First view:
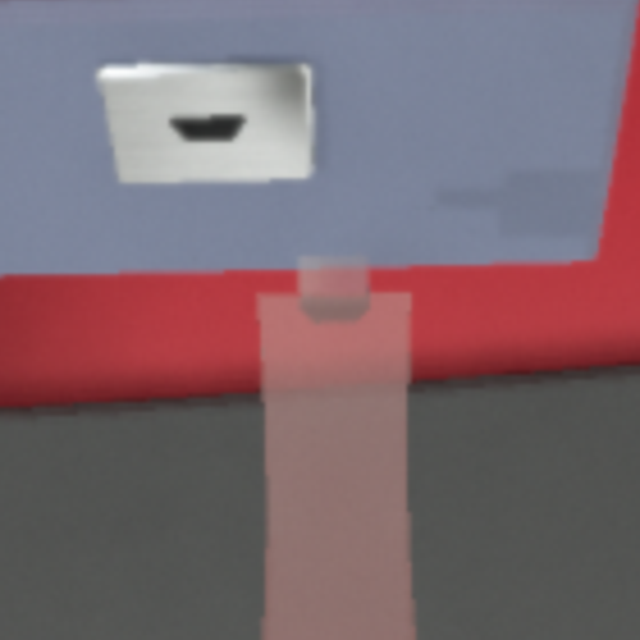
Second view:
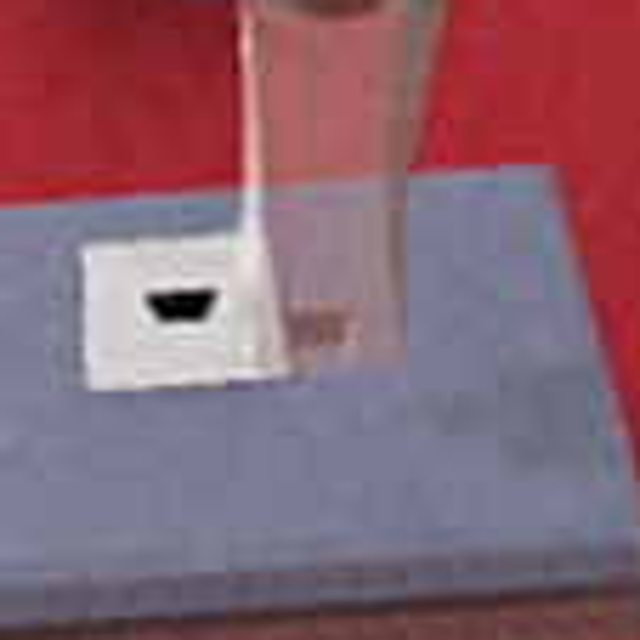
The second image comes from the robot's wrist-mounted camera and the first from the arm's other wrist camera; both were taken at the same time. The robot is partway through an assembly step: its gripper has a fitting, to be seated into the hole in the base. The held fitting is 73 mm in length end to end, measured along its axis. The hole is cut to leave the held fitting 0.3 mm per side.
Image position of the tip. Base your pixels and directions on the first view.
(333, 264)
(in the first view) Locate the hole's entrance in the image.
(208, 128)
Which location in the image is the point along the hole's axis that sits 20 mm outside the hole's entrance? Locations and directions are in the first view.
(199, 340)
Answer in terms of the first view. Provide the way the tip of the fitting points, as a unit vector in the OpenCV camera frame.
[-0.02, -0.75, 0.66]
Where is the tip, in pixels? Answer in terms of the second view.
(318, 359)
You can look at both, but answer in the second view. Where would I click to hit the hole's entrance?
(181, 306)
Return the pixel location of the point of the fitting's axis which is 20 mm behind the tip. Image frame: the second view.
(324, 211)
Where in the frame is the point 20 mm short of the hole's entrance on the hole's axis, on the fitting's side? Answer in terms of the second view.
(177, 167)
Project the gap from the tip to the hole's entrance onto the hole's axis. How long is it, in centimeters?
0.7 cm
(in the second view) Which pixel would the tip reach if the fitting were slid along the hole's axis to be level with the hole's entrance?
(315, 401)
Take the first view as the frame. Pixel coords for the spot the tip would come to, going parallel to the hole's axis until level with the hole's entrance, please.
(332, 201)
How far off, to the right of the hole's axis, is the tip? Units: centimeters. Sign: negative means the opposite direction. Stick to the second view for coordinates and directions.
1.1
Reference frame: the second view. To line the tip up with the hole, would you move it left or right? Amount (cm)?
1.1 cm left
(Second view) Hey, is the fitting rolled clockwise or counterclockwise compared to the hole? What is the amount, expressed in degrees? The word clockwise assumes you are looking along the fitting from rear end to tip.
1 degree clockwise
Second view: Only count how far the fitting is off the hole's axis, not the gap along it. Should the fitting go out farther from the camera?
Yes
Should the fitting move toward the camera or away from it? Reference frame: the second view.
away
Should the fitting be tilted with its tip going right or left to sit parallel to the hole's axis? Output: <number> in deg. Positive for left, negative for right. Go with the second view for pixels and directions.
1
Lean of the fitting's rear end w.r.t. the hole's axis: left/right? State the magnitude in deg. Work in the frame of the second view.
1 degree left
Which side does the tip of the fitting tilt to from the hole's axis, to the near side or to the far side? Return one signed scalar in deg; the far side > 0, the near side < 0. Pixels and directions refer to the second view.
-1
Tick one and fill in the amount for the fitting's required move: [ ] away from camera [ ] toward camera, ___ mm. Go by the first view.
Toward camera, 9 mm
